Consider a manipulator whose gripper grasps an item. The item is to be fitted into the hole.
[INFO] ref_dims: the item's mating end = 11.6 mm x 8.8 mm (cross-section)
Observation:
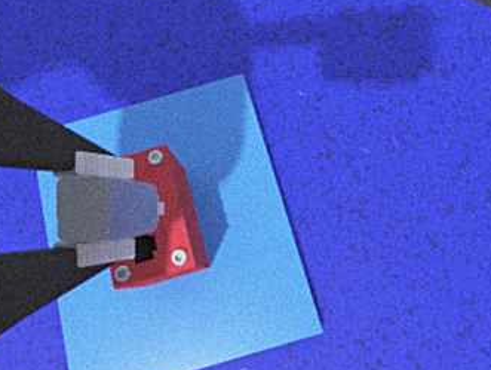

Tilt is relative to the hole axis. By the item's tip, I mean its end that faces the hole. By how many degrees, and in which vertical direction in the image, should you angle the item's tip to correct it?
10° down
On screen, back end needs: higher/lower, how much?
Higher, 10°
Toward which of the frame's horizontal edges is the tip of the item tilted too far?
Toward the top edge
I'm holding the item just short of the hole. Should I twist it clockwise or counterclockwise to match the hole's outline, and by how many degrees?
Counterclockwise, 16 degrees.
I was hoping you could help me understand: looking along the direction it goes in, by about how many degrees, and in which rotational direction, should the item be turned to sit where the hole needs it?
16° counterclockwise
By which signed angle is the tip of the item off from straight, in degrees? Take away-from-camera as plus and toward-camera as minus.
+6°
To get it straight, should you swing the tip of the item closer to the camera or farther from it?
closer
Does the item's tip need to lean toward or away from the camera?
It needs to lean toward the camera.
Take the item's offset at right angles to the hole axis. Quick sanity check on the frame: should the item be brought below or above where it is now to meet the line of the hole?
Below
